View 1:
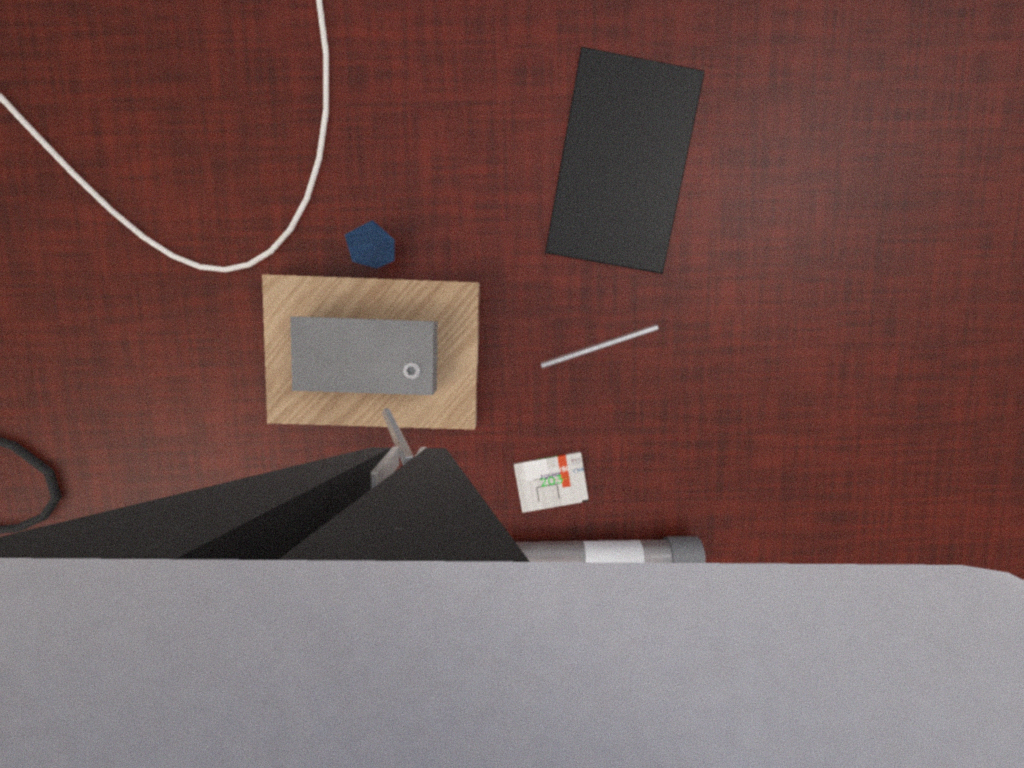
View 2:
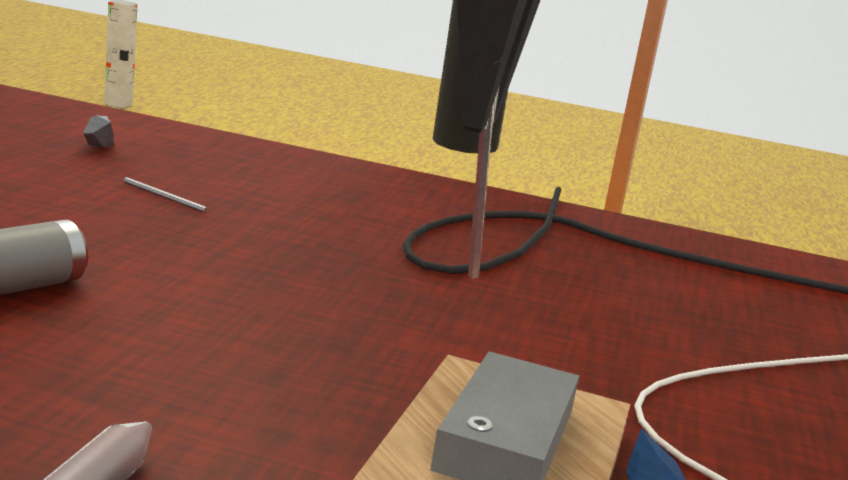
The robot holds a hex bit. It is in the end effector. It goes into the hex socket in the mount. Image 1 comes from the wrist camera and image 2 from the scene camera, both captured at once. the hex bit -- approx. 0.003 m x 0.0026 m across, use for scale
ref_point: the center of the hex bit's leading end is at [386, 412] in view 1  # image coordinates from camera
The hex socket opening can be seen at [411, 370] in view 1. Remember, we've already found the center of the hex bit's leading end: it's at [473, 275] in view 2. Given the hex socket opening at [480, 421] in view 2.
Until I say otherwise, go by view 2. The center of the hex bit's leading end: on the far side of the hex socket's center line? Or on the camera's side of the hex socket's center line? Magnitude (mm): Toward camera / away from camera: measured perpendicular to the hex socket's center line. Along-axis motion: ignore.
Far side, 1.5 mm
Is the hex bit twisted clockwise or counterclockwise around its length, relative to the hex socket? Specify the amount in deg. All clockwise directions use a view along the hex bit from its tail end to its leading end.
Hard to tell from this view: somewhere between 24° clockwise and 7° counterclockwise. A closer look or another angle would help.
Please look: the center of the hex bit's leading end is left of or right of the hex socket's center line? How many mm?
Left, 8.7 mm
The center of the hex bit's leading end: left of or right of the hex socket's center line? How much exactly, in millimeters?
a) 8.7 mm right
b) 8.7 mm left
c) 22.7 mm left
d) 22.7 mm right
b
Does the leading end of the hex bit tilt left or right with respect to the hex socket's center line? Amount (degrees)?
Right, 4°
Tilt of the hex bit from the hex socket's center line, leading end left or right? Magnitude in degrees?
Right, 4°
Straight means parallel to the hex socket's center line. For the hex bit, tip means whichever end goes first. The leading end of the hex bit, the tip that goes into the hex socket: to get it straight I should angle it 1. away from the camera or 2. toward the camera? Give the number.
2
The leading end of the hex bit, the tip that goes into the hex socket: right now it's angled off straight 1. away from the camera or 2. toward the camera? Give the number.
1
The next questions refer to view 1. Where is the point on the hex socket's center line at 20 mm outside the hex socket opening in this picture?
[400, 376]
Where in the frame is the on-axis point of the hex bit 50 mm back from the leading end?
[406, 455]
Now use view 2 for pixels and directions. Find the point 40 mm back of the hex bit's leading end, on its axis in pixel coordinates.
[484, 147]
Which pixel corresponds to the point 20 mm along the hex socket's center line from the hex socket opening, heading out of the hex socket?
[492, 357]
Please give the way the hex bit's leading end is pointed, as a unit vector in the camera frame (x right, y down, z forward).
[-0.04, 0.80, 0.60]
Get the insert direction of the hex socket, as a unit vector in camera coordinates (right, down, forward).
[-0.14, 0.93, 0.33]
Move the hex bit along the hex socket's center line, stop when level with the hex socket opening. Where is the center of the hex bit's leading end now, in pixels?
[450, 413]
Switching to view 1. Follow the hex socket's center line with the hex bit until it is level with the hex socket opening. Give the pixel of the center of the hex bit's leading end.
[411, 392]
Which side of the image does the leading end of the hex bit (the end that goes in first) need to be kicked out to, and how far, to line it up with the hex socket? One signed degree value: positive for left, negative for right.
-18°
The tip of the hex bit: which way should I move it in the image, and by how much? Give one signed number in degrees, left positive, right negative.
-18°
